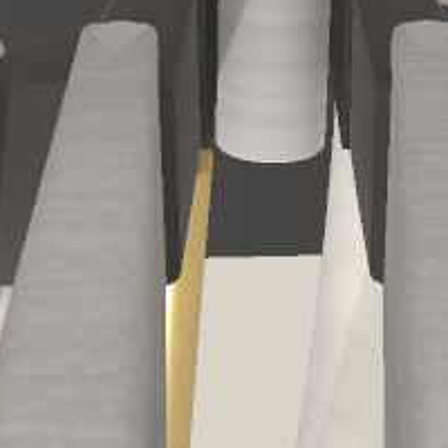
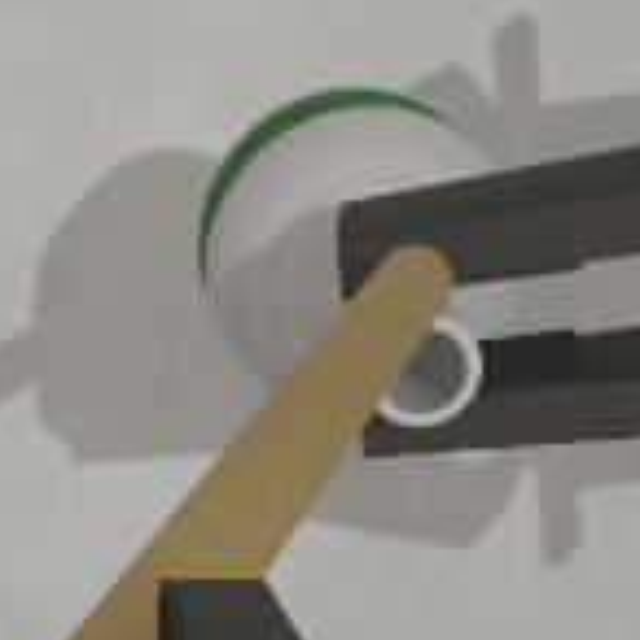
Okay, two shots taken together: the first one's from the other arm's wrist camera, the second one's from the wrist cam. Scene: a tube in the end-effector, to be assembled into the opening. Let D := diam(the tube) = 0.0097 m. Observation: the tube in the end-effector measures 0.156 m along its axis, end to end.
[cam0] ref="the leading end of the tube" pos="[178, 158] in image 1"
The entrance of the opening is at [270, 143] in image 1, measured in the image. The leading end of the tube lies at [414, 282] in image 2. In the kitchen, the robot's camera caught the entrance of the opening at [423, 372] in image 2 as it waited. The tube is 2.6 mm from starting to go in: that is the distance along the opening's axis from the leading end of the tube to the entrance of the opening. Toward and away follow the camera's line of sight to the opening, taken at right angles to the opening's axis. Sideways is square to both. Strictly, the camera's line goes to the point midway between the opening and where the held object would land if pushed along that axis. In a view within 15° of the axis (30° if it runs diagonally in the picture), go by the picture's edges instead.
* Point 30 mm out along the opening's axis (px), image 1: [264, 339]
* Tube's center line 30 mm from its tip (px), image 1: [170, 303]
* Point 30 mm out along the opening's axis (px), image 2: [469, 451]
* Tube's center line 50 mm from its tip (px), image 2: [324, 403]
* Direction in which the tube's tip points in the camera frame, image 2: [0.34, -0.43, 0.83]
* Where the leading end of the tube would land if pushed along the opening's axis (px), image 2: [411, 277]
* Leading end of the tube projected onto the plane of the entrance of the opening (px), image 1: [179, 140]
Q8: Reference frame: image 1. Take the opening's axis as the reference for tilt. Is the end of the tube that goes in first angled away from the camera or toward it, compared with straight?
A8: toward
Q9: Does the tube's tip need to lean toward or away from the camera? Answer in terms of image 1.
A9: It needs to lean away from the camera.
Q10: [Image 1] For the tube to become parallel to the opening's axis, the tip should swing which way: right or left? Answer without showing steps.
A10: Left
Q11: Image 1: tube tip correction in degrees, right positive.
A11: -3
